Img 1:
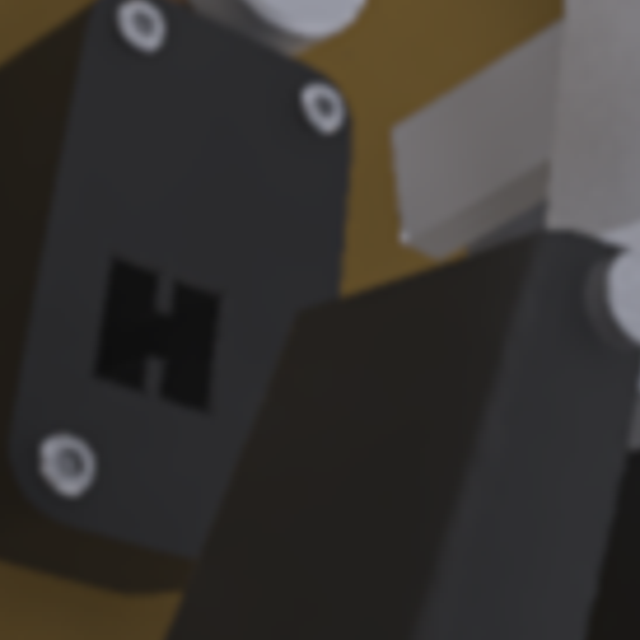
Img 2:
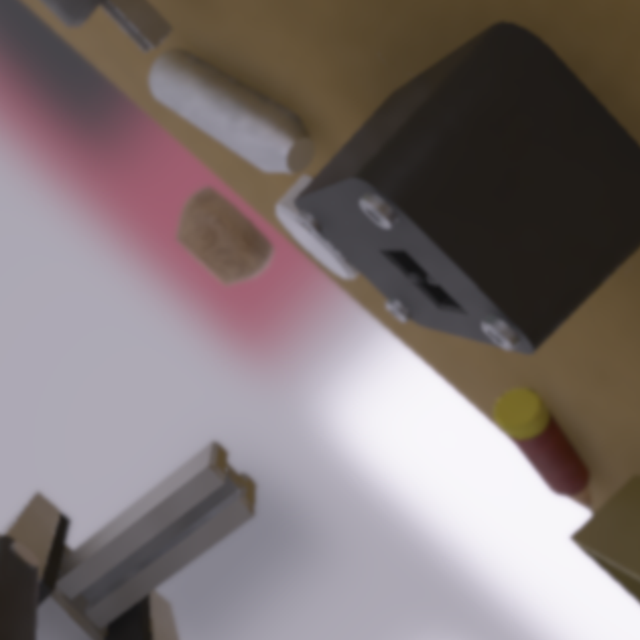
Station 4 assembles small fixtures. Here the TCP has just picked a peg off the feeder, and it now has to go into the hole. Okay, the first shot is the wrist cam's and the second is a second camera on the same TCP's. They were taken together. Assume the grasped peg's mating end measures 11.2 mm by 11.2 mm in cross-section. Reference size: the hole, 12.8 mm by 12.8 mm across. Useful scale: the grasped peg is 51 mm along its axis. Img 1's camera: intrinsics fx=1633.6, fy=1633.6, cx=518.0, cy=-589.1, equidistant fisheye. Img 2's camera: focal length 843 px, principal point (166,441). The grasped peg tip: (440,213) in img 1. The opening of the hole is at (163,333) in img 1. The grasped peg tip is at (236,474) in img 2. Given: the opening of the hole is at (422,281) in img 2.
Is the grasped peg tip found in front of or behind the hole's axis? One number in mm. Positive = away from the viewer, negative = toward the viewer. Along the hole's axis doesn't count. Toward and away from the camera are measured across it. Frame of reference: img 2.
+0.9

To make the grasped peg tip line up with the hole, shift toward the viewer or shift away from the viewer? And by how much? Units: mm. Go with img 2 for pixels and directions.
Toward, 0.9 mm

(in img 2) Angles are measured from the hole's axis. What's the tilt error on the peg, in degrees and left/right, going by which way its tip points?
8.6° right

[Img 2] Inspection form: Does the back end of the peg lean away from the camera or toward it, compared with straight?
The back end leans 9.8° away from the camera.

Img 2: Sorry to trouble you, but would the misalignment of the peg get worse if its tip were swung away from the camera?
No
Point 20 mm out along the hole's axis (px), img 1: (282,288)
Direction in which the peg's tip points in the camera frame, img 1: [-0.74, 0.63, 0.24]
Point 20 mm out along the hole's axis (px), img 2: (331,376)
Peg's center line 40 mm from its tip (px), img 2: (65,604)
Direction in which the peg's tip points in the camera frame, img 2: [0.74, -0.59, -0.32]
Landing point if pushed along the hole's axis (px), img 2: (421,282)
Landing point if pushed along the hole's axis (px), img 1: (162,324)

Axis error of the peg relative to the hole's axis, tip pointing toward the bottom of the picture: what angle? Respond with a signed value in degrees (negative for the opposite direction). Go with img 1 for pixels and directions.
+5.8

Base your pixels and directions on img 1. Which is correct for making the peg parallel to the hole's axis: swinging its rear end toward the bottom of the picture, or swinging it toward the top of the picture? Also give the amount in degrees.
Down, 5.8°
